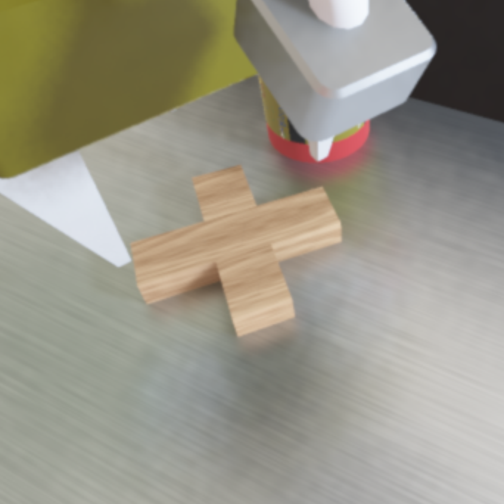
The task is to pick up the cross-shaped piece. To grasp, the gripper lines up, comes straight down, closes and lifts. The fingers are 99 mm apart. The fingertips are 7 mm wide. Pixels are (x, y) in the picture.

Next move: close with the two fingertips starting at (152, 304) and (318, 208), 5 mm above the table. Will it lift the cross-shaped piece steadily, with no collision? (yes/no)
no
